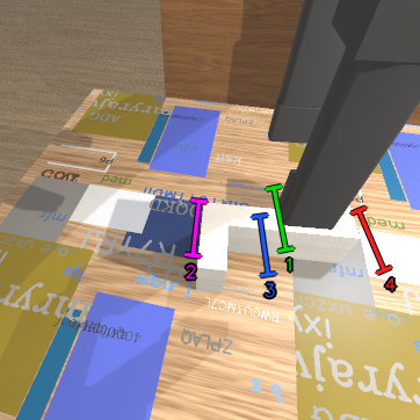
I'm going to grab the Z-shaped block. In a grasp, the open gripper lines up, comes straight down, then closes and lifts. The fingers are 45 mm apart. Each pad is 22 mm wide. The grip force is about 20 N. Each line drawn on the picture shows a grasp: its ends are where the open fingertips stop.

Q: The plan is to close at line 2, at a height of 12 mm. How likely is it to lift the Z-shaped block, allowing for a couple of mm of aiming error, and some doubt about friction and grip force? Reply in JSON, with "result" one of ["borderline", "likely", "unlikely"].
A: {"result": "unlikely"}
